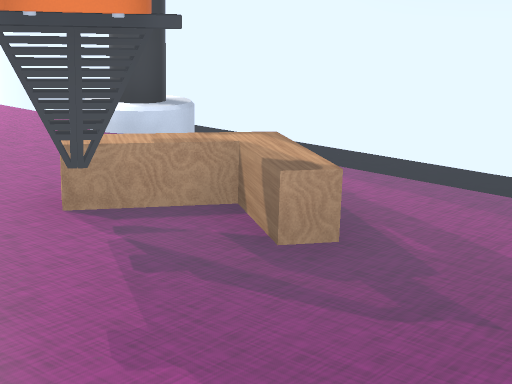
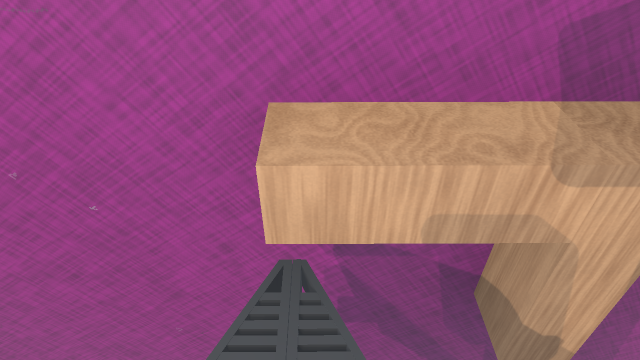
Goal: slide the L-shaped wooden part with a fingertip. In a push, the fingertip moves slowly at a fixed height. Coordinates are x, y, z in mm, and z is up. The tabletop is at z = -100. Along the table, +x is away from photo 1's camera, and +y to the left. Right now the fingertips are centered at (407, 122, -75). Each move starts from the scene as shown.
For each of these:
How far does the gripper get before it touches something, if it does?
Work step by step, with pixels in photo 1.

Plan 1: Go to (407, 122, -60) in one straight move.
Path of the gripper's tip: (77, 165) to (76, 131)
Height above the table: 25 mm to 40 mm
Nothing is in the way.
Answer: All the way

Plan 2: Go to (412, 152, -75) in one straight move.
Path of the gripper's tip: (77, 165) to (11, 161)
Height above the table: 25 mm to 25 mm
Nothing is in the way.
Answer: All the way
